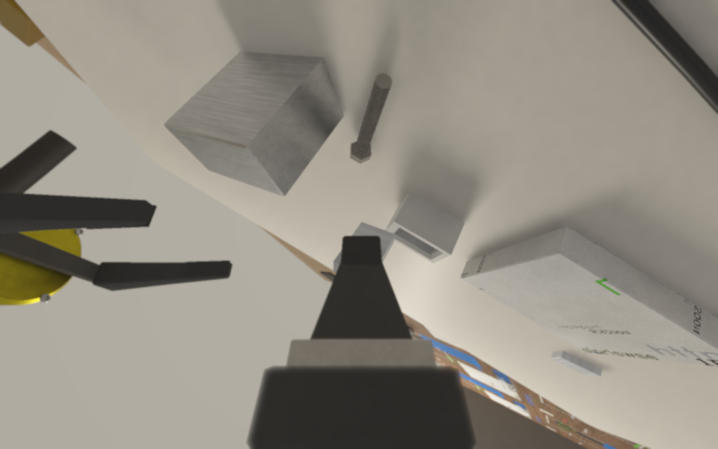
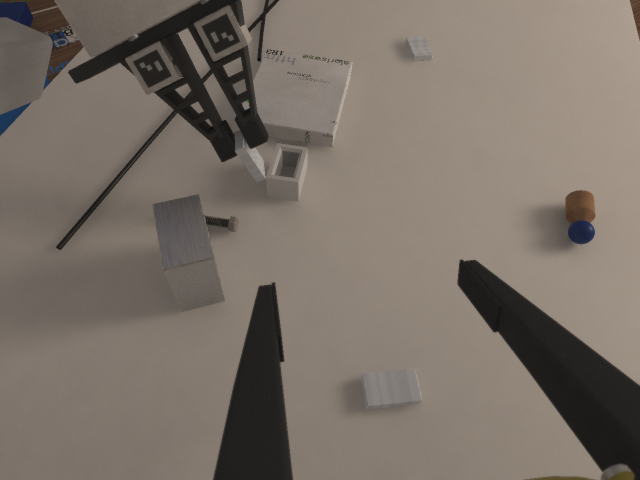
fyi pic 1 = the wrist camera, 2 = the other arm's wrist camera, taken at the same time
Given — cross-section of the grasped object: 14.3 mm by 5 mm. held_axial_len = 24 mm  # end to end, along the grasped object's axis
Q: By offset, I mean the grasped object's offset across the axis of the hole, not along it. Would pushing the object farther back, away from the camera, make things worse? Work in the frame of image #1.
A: No
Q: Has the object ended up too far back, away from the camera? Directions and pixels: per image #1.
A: No
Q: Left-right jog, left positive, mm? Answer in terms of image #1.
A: -16.0 mm
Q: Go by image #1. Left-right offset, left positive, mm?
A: 16.0 mm
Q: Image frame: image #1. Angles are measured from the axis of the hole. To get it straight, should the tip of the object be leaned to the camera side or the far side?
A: Lean it 22° to the camera side.
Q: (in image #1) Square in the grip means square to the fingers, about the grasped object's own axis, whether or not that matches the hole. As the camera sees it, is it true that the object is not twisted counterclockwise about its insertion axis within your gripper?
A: Yes
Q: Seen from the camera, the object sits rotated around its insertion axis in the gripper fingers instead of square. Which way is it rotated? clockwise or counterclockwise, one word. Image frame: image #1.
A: clockwise
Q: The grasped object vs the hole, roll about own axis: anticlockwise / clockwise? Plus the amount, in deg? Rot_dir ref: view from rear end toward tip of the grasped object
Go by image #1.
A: Anticlockwise, 18°
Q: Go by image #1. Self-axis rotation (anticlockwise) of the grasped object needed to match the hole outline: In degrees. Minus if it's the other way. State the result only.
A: -18
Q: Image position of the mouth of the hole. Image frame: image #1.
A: (414, 243)
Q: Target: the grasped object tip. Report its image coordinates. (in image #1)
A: (377, 231)
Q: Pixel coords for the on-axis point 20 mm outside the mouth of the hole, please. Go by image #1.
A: (395, 283)
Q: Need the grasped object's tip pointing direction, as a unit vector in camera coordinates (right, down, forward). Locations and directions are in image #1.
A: [0.42, -0.59, 0.69]
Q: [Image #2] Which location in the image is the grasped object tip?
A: (260, 171)
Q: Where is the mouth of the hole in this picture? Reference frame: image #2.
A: (287, 162)
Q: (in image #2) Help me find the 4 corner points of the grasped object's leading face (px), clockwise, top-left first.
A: (256, 164), (263, 161), (265, 179), (257, 182)
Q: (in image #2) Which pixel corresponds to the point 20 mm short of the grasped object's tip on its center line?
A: (242, 145)
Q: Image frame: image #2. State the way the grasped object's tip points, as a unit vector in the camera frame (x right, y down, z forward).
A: [0.35, 0.54, 0.76]
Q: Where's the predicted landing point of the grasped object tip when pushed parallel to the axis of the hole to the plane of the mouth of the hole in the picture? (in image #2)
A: (261, 182)
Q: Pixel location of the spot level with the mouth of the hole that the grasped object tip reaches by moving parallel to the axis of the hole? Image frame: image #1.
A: (386, 215)
